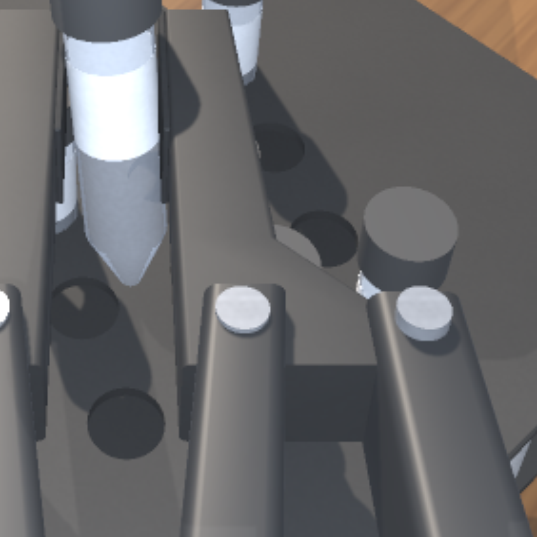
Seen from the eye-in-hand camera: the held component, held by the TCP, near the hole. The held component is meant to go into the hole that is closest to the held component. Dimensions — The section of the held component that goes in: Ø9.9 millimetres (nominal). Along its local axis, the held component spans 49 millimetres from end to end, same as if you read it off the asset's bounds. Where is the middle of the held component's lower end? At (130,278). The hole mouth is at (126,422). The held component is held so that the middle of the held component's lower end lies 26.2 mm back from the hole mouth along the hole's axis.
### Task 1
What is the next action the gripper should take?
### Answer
Tilt the held component's top 4° right and 8° towards the camera, pivoting on its tip. Move the held component 5 mm towards the camera. Then guide it straight in.
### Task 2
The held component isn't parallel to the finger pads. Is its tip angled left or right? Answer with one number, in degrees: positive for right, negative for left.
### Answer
4
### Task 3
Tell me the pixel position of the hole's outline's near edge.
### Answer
(125,459)
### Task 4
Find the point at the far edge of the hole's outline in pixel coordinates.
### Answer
(126,387)
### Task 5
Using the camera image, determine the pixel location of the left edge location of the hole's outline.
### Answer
(87,422)
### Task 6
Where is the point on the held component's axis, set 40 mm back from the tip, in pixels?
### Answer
(107,16)
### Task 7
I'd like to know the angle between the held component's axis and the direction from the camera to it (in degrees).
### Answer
43°
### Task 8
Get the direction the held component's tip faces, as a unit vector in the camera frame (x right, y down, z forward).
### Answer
[0.07, 0.83, 0.55]
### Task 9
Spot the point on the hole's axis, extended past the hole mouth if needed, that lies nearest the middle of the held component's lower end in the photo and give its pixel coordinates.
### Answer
(127,310)
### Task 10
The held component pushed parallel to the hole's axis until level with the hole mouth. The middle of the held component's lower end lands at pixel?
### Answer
(128,391)
